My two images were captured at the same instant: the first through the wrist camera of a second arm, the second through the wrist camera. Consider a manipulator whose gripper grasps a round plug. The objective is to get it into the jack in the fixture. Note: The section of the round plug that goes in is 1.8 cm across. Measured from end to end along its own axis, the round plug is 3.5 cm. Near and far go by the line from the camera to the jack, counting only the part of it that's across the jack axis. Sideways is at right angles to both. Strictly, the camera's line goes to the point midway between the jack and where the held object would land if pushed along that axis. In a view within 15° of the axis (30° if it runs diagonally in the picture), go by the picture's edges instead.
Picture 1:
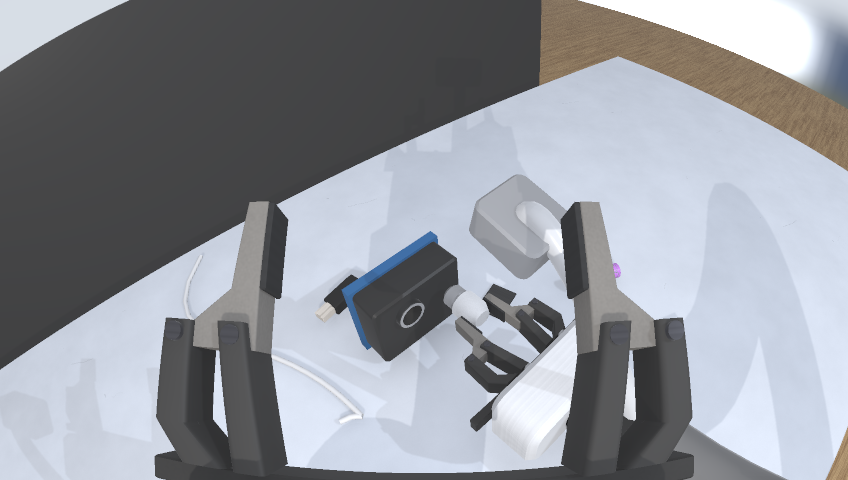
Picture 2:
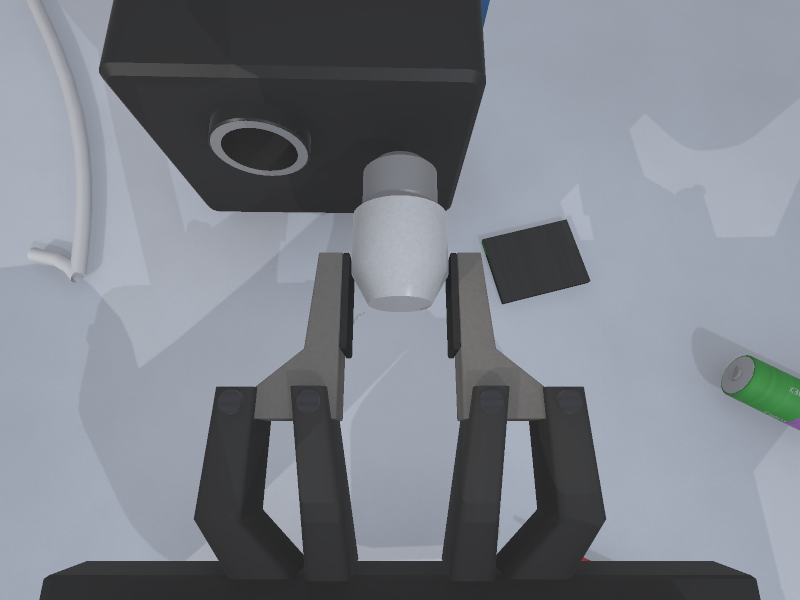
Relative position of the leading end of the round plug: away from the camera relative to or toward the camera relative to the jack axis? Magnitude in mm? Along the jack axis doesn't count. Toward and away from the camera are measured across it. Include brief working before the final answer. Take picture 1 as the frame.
Picture 1: tip at (449, 292), jack at (412, 315)
Picture 2: tip at (400, 165), jack at (260, 150)
Let g be the gap along the axis, d the offset away from picture 1's camera, and s the offset downward in picture 1
s ≈ -31.6 mm
In picture 1 it looks 9.4 mm out along the axis: 0.86 g + 0.51 d + 0.03 s = 9.4
In picture 2 it looks 32.7 mm across the axis (right is positive): 0.67 d - 0.74 s = 32.7
Solving: g = 3.8 mm, d = 13.9 mm
=> 13.9 mm away
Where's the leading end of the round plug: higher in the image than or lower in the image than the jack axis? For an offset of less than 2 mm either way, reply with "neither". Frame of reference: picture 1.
Higher
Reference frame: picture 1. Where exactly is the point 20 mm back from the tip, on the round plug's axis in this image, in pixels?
(468, 307)
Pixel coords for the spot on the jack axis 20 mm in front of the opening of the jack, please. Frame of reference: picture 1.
(430, 331)
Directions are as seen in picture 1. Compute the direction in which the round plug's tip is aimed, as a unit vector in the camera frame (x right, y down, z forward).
[-0.65, -0.49, 0.58]
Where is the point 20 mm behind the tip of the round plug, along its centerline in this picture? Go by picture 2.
(400, 241)
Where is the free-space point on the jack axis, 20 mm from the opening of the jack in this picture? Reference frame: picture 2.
(253, 225)
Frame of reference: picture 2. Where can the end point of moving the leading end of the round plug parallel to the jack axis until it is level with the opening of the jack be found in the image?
(400, 152)
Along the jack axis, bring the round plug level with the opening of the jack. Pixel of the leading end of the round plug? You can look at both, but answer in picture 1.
(446, 289)
